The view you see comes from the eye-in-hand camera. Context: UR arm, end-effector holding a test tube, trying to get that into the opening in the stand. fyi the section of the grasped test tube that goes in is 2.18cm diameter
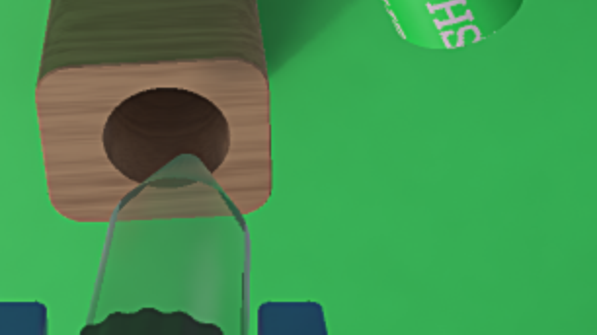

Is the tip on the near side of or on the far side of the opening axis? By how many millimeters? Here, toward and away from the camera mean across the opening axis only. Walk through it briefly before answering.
Tip at [187, 167], opening at [166, 139]
Gap along the axis ≈ 13.4 mm
Pushed straight in, it lands at [185, 115]
Its miss has a component of 23.6 px to the near side
Scale that way ≈ 4.35 px/mm
Offset = 23.6 / 4.35 = 5.4 mm
Final answer: 5.4 mm to the near side
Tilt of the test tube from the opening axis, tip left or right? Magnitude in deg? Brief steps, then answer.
Tip at [187, 167]
30 mm back along its center line: [172, 288]
If it were straight, that would be at [192, 318]
The difference has a component of 19.3 px left
At about 7.04 px/mm, that's 19.3 / 7.04 = 2.7 mm
Its rear end leans asin(2.7 / 30) = 5° that way, so its tip points right
Final answer: 5° right
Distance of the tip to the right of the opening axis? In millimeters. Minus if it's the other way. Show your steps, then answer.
Tip at [187, 167], opening at [166, 139]
Gap along the axis ≈ 13.4 mm
Pushed straight in, it lands at [185, 115]
Its miss has a component of 19.4 px right
Scale that way ≈ 5.49 px/mm
Offset = 19.4 / 5.49 = 3.5 mm
Final answer: +3.5
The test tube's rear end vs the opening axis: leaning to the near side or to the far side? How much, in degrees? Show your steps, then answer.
Tip at [187, 167]
30 mm back along its center line: [172, 288]
If it were straight, that would be at [192, 318]
The difference has a component of 26.7 px to the near side
At about 5.1 px/mm, that's 26.7 / 5.1 = 5.2 mm
Its rear end leans asin(5.2 / 30) = 10° that way, so its tip points to the far side
Final answer: 10° to the near side
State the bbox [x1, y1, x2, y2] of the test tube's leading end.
[171, 153, 203, 182]
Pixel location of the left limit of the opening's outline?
[102, 140]
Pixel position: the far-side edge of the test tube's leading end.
[187, 182]
